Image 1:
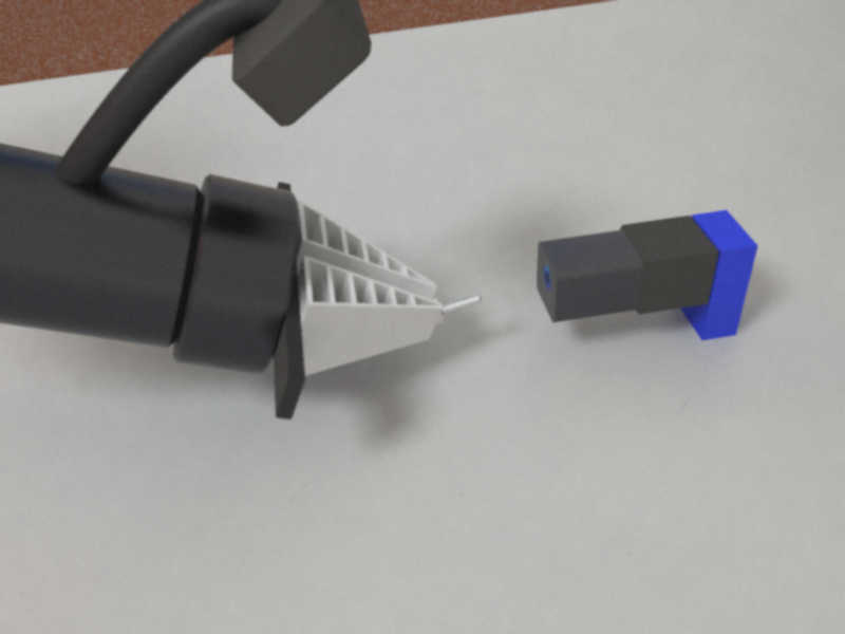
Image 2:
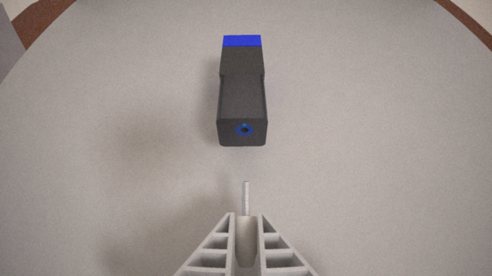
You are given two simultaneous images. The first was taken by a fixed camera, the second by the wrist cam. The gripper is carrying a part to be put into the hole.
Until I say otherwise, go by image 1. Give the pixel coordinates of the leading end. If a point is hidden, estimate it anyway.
(480, 297)

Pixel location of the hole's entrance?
(547, 278)

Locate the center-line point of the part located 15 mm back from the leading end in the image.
(447, 308)

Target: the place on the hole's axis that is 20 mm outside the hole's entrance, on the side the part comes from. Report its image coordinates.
(501, 284)

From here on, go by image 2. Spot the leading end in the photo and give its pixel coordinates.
(245, 181)

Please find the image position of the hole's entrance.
(244, 130)

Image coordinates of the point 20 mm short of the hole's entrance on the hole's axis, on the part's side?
(244, 161)

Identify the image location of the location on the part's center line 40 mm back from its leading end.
(245, 260)

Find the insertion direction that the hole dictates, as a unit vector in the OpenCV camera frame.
[-0.01, -0.81, 0.58]

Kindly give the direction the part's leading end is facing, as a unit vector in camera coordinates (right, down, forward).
[0.00, -0.91, 0.41]

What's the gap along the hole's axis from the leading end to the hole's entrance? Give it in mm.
29.3 mm

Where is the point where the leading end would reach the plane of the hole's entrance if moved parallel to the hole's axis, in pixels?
(245, 135)

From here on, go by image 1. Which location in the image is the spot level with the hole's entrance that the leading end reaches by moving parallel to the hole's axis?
(547, 287)

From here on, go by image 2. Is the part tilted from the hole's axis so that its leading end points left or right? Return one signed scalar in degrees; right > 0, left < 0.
1

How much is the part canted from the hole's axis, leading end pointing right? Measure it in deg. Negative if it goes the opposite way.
1

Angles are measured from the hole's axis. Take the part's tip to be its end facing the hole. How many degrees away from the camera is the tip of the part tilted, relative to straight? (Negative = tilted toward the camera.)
-12°

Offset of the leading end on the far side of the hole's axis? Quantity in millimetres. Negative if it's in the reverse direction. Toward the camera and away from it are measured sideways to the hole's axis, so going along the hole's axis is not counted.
4.9

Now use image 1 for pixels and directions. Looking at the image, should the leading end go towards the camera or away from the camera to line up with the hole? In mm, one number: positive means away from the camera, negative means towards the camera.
-2.7

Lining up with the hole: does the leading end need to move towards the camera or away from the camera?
towards
